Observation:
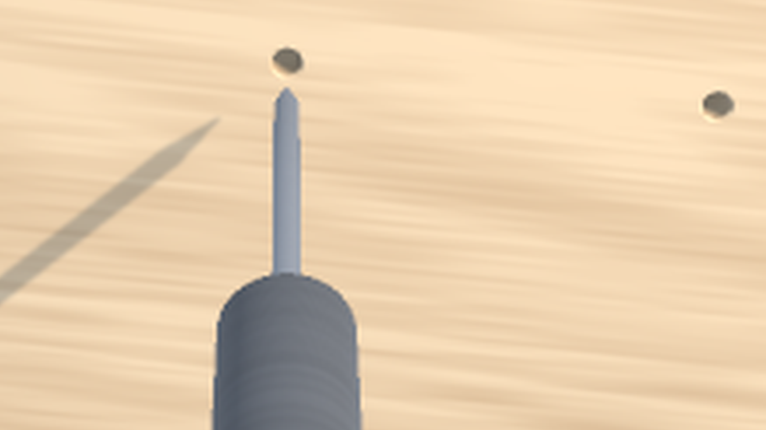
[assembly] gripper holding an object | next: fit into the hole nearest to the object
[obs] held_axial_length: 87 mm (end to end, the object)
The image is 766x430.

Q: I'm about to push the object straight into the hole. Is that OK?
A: Yes. It's lined up and straight, so guide it straight in.
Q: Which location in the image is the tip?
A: (286, 88)
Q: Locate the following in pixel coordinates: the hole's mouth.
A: (286, 63)
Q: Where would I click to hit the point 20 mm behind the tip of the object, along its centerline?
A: (286, 225)
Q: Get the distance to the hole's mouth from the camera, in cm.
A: 16.6 cm
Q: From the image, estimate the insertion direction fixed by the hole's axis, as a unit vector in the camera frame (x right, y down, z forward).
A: [0.00, -0.42, 0.91]
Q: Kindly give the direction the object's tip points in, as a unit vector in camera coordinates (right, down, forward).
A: [0.00, -0.42, 0.91]
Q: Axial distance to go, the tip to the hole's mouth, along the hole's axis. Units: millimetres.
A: 3.9 mm
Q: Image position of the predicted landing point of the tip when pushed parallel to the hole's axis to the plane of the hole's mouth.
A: (286, 65)
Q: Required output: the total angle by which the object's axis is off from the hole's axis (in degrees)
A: 0
